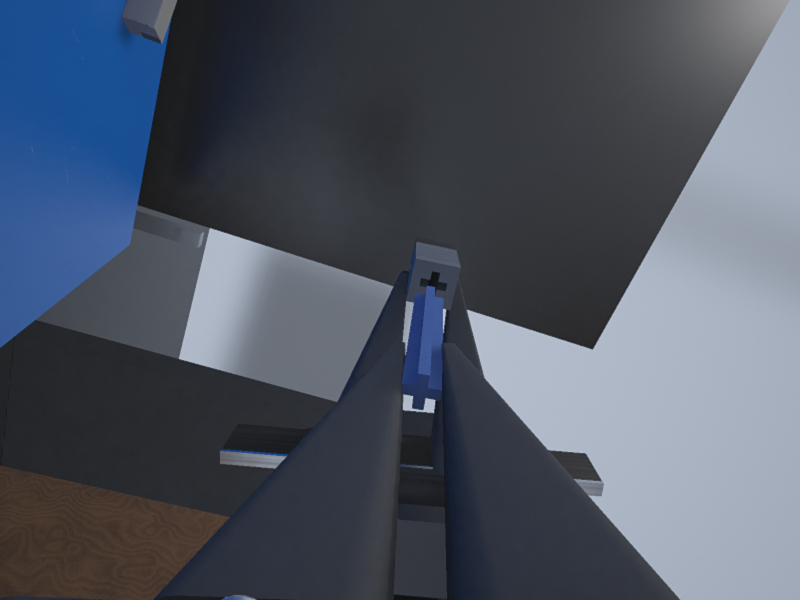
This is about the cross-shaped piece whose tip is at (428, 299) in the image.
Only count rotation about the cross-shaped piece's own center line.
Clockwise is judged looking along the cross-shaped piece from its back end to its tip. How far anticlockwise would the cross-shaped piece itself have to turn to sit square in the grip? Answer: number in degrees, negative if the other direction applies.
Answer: 9
